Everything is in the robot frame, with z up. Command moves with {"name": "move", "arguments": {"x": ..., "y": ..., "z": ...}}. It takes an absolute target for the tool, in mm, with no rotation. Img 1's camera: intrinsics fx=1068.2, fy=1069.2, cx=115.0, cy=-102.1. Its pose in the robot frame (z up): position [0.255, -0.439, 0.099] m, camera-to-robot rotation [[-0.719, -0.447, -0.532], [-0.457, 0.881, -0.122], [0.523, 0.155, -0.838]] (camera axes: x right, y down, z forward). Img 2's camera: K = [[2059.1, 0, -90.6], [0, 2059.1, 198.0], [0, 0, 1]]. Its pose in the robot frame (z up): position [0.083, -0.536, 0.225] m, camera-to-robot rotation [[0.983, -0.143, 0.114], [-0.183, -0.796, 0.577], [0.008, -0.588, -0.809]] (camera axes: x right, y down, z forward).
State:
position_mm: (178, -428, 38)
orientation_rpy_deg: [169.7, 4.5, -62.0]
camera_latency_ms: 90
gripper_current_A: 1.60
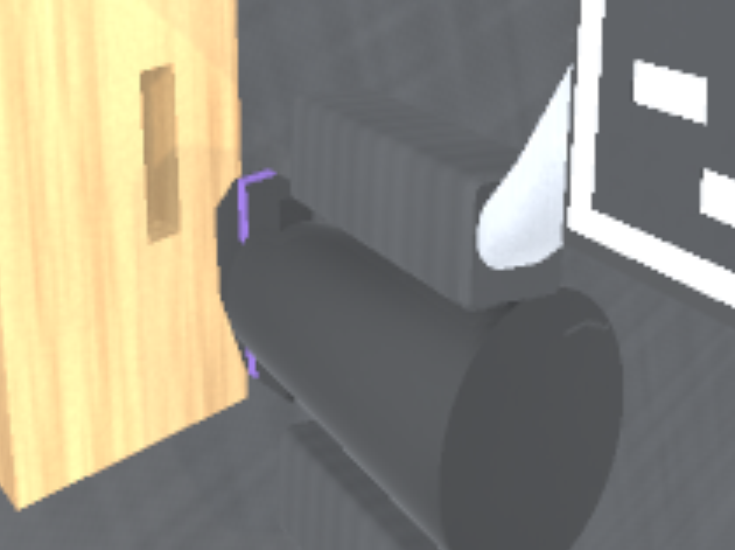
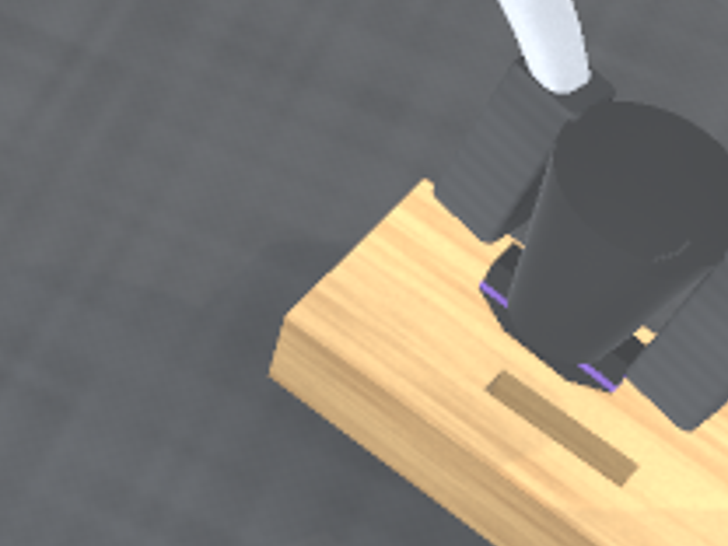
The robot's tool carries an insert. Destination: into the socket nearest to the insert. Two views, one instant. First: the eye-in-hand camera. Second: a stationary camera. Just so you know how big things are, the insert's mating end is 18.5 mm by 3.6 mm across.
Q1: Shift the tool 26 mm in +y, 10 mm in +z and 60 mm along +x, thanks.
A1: {"name": "move", "arguments": {"x": 238, "y": -402, "z": 48}}
